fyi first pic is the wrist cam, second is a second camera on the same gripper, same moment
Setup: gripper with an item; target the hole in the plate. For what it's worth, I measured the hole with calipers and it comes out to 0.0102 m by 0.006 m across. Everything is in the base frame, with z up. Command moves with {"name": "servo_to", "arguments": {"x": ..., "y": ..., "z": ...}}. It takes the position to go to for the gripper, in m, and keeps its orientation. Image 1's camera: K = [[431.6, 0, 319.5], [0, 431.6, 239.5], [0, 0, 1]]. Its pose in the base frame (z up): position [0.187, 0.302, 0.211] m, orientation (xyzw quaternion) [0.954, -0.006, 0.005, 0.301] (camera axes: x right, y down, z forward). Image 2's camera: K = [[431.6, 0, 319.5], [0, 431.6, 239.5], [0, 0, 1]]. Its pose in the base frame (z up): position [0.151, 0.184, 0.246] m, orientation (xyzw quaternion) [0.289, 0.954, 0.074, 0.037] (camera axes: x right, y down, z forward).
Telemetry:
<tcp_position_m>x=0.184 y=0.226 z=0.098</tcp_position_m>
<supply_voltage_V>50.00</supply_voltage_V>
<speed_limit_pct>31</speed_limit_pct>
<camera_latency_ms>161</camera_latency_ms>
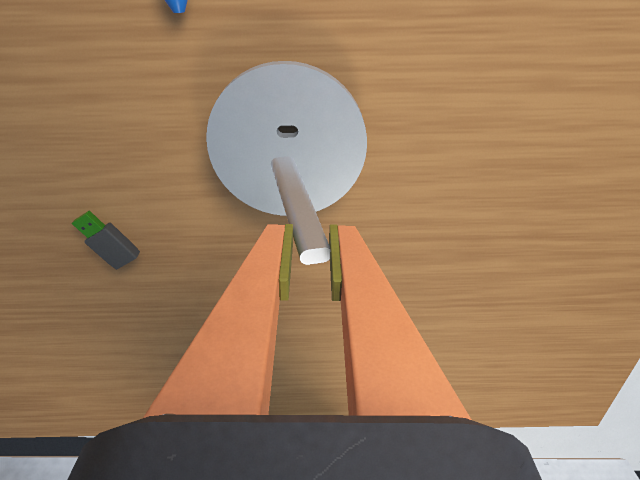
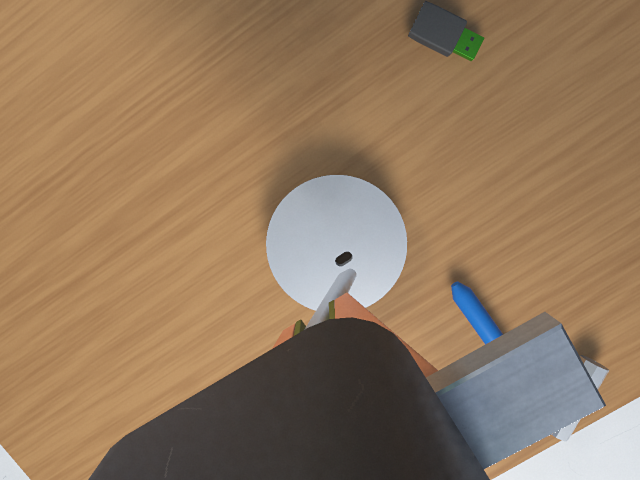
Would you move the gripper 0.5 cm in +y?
{"name": "servo_to", "arguments": {"x": 0.184, "y": 0.231, "z": 0.098}}

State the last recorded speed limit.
31%
